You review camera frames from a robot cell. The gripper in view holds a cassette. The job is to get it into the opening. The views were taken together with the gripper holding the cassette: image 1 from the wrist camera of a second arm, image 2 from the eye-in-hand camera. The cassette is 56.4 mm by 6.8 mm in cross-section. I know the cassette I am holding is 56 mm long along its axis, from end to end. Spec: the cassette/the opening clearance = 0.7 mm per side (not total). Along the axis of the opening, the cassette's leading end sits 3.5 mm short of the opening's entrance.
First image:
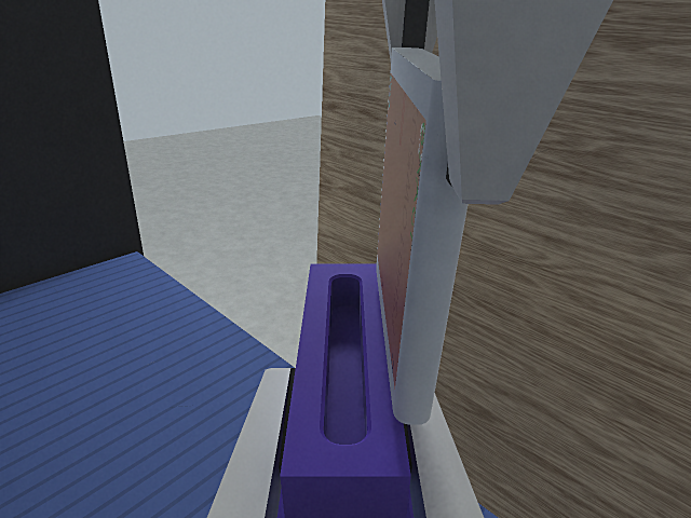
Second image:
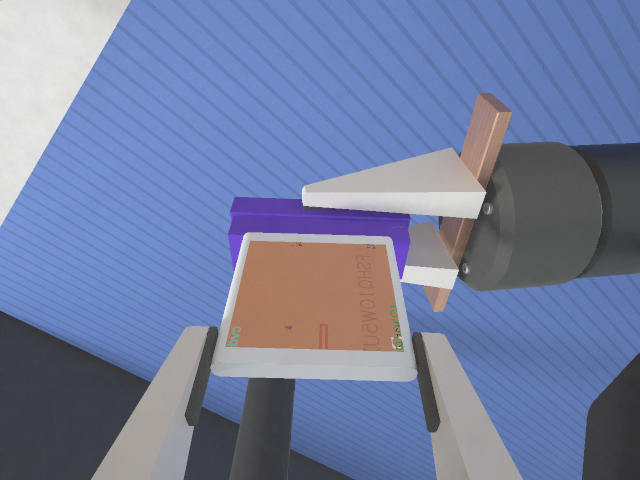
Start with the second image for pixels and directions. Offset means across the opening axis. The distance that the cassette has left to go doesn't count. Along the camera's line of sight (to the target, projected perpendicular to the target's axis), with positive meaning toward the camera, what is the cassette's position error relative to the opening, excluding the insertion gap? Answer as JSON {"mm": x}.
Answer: {"mm": 12.0}
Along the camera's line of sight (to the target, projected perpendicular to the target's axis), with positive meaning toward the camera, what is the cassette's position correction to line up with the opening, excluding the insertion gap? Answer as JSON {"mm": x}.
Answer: {"mm": -12.0}
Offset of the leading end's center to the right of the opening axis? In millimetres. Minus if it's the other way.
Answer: -0.5
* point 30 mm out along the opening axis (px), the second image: (315, 316)
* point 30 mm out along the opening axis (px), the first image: (345, 220)
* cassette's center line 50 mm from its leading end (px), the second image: (314, 352)
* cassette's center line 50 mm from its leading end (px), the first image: (421, 98)
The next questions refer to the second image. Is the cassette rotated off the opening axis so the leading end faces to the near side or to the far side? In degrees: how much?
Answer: far side, 2 degrees
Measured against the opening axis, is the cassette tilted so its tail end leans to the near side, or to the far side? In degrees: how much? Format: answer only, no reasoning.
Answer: near side, 2 degrees
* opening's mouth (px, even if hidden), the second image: (318, 257)
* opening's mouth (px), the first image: (345, 338)
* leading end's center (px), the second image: (317, 241)
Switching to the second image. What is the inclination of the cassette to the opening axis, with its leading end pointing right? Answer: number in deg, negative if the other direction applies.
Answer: -1
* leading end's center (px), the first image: (397, 325)
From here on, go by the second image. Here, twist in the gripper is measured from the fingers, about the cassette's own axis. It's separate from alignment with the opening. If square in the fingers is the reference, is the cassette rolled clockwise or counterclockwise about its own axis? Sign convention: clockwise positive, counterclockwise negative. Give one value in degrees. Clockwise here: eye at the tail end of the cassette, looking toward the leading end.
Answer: 0
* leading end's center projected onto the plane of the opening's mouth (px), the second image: (318, 235)
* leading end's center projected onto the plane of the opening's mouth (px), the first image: (396, 337)
